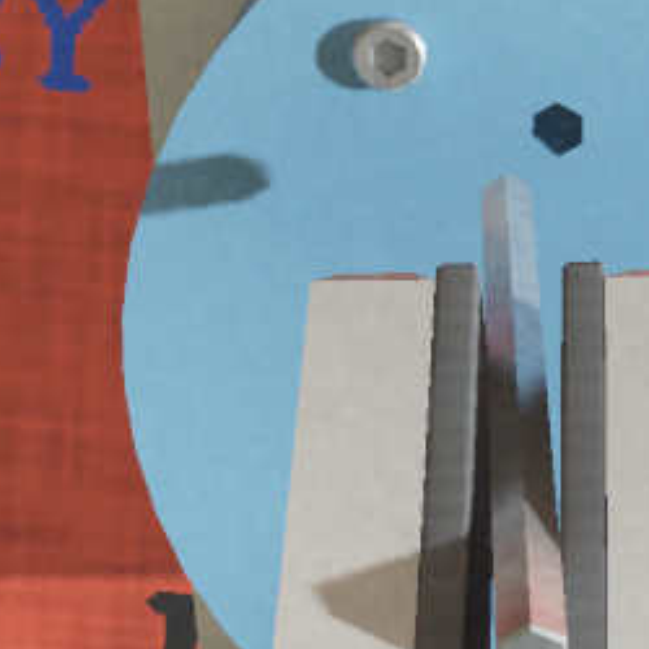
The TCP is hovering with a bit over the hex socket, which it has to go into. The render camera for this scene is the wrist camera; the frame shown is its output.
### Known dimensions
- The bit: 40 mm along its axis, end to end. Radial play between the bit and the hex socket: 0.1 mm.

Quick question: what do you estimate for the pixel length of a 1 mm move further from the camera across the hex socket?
15.3
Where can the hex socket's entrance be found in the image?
(557, 129)
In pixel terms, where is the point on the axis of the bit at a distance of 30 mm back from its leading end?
(523, 510)
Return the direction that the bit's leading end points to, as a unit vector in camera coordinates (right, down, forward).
[-0.09, -0.44, 0.89]
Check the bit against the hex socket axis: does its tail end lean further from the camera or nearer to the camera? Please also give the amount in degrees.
further, 6°
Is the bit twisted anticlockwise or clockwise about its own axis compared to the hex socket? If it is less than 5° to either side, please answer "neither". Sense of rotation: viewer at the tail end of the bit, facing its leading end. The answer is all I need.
neither
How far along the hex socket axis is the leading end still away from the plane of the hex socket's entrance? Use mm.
8.3 mm
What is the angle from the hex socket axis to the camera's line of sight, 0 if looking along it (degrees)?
19°
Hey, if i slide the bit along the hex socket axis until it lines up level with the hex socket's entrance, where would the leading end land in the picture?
(510, 148)
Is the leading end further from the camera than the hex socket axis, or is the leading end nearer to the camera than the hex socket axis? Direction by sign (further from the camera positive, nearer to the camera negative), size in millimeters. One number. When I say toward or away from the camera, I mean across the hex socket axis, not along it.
+1.4
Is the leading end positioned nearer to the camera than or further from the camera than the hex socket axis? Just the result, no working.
further
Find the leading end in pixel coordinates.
(506, 197)
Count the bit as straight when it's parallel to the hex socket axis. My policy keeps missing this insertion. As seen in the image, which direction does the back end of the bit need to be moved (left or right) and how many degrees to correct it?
Left, 4 degrees
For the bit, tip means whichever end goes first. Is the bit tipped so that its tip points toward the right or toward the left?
Its tip points toward the left.
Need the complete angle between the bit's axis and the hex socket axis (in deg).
7°
